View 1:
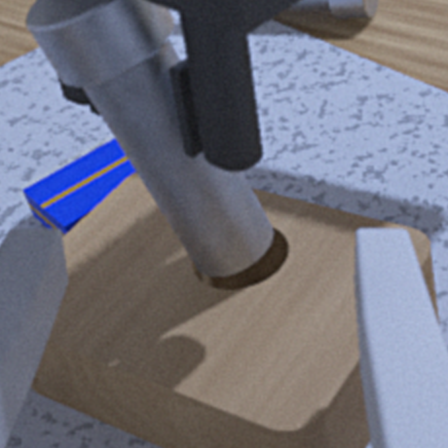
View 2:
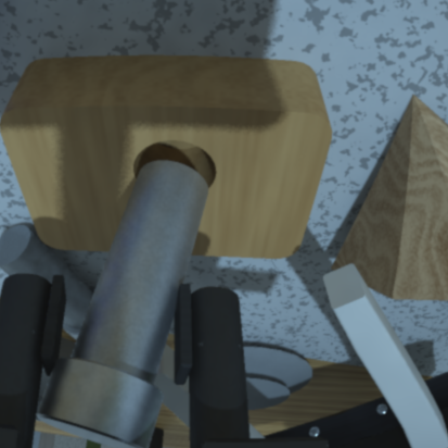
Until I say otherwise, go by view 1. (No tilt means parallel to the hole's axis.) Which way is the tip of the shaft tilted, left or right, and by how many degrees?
Right, 12 degrees

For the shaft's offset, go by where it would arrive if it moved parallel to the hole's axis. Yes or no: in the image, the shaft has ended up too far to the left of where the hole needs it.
Yes

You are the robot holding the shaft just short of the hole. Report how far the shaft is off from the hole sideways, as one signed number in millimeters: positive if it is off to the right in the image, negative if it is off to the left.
-0.8 mm

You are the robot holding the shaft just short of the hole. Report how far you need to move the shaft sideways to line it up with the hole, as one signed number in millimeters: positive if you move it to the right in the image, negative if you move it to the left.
+0.8 mm

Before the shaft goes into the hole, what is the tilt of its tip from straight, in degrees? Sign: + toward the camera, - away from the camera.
+4°

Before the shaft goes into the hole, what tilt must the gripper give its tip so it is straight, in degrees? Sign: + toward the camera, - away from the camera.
-4°

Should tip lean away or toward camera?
away
